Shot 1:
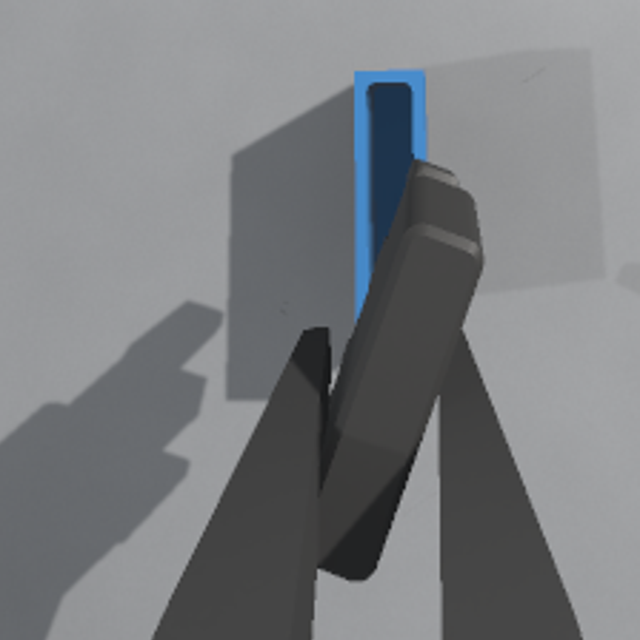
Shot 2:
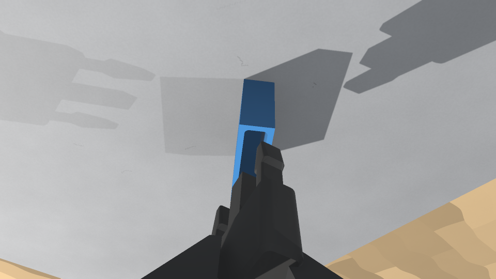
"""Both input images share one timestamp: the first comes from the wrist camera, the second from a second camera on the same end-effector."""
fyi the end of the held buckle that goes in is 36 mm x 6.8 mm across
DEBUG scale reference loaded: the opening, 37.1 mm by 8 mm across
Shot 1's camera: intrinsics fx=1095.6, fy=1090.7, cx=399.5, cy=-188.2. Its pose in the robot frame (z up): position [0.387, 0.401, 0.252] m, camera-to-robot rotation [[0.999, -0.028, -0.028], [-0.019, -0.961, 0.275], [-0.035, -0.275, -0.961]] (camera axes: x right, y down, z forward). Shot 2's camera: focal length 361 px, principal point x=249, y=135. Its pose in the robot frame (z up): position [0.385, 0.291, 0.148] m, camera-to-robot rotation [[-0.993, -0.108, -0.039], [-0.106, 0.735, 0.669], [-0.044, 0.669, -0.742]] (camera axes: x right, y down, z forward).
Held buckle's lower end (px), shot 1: x=398, y=265
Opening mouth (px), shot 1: x=390, y=195
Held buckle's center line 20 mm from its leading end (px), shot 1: x=395, y=317
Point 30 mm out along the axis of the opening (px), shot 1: x=381, y=208
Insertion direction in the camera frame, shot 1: [0.03, 0.27, 0.96]
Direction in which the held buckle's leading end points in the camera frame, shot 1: [0.02, 0.06, 1.00]
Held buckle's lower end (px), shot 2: x=246, y=182
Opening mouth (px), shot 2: x=250, y=168
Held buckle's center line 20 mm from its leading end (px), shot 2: x=244, y=226
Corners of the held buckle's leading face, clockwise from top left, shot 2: x=261, y=140, x=281, y=149, x=233, y=219, x=215, y=211
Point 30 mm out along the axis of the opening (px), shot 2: x=246, y=238
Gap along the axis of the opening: 15.2 mm
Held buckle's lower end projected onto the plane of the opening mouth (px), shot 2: x=248, y=149
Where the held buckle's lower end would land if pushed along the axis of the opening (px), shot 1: x=401, y=254
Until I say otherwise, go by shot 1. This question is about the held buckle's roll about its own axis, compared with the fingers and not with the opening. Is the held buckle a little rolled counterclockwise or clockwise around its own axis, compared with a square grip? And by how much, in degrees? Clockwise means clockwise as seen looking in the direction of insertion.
Clockwise, 22°
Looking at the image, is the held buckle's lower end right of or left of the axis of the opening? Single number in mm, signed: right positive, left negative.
1.8
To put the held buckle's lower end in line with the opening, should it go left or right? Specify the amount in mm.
Left, 1.8 mm
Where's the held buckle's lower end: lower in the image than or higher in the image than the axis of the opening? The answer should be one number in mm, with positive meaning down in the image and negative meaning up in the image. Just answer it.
9.3
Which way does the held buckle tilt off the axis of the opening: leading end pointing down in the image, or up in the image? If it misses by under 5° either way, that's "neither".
Up
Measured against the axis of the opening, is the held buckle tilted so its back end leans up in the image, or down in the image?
Down
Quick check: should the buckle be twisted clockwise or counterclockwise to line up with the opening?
counterclockwise
